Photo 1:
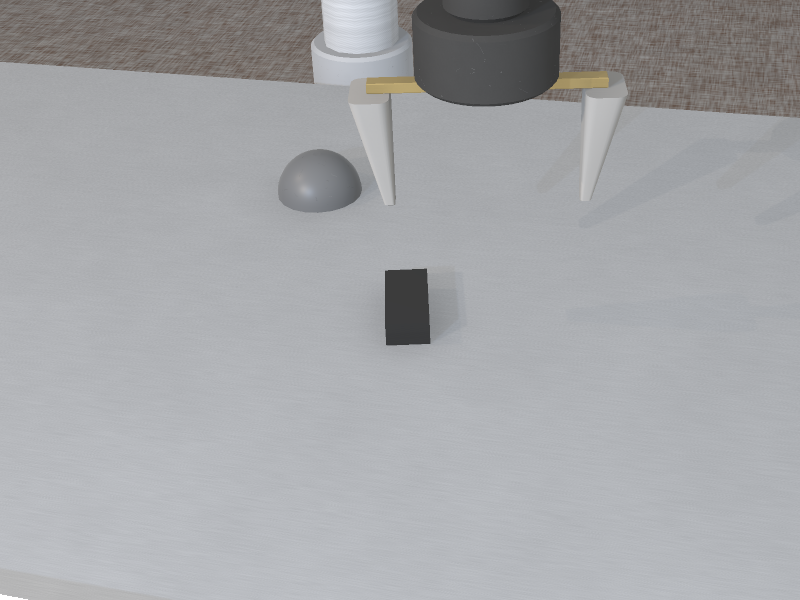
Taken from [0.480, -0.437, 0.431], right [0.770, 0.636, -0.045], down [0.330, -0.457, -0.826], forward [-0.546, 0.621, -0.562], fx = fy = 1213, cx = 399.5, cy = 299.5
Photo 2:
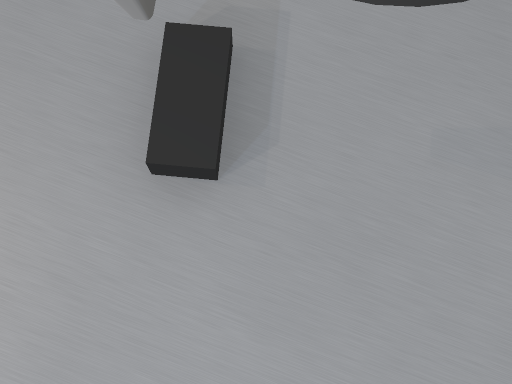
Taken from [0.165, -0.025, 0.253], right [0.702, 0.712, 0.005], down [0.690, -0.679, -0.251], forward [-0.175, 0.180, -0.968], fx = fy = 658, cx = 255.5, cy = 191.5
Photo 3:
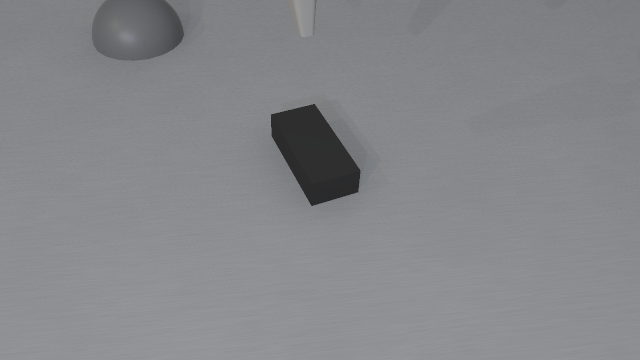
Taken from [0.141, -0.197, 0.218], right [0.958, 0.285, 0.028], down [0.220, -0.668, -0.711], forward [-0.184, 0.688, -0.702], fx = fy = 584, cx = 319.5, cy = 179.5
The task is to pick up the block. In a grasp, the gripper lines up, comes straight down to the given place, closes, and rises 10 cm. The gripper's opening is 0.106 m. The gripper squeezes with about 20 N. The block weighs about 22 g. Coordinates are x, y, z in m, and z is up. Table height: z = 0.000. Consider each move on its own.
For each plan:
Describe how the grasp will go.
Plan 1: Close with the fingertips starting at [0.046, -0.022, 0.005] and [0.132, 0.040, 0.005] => It's held firmly, and lifts cleanly.
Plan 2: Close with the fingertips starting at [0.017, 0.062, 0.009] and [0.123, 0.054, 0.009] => It slips out as the fingers close.
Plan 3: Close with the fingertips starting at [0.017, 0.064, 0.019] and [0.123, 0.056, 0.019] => The fingers miss it, and close on air.
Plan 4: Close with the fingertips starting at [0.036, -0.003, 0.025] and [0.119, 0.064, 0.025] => The fingers miss it, and close on air.
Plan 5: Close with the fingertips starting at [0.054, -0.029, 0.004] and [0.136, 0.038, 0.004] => It's held firmly, and lifts cleanly.
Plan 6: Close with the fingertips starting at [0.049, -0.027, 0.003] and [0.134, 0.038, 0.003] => It's held firmly, and lifts cleanly.
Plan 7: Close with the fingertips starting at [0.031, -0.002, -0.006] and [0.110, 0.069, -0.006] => A finger hits the table on the way in.
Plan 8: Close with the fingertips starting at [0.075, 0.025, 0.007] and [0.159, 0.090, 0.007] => A finger hits the block on the way in.
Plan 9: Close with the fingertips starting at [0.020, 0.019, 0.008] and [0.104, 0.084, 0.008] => It's held firmly, and lifts cleanly.
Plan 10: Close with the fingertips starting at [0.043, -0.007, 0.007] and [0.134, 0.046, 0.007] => It's held firmly, and lifts cleanly.
